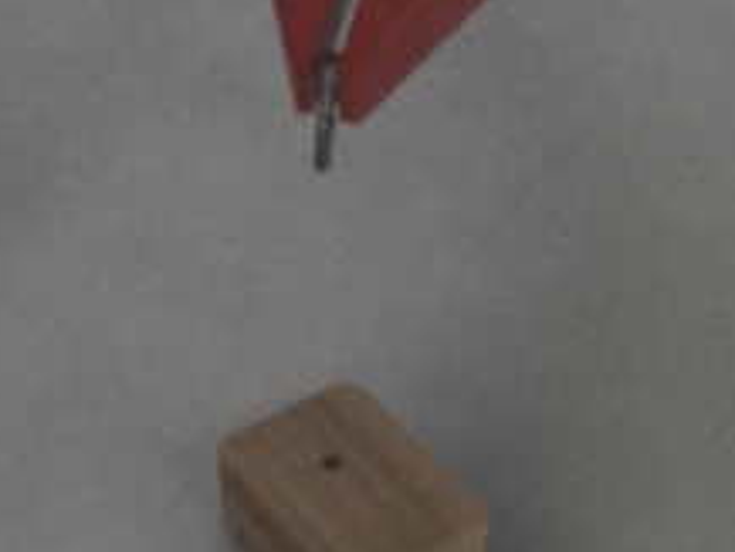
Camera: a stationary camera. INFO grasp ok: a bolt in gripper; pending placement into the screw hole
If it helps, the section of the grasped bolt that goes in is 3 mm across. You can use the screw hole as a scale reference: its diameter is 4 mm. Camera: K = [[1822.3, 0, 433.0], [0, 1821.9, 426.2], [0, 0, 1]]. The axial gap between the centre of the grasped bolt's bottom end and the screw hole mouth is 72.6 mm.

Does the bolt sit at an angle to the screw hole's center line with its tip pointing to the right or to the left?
Left
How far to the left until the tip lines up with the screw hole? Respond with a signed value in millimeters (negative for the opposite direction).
-1.4
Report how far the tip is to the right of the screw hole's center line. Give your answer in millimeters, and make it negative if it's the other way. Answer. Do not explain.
-1.4
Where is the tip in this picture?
(321, 167)
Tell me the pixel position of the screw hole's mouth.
(329, 461)
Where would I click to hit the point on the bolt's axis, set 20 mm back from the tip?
(330, 66)
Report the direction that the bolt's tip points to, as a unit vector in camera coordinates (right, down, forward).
[-0.11, 0.69, 0.71]
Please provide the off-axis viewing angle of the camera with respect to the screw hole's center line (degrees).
43 deg
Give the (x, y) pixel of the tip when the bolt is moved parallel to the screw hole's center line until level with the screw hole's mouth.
(322, 464)
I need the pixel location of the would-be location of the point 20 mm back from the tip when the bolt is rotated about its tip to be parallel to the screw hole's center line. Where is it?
(321, 66)
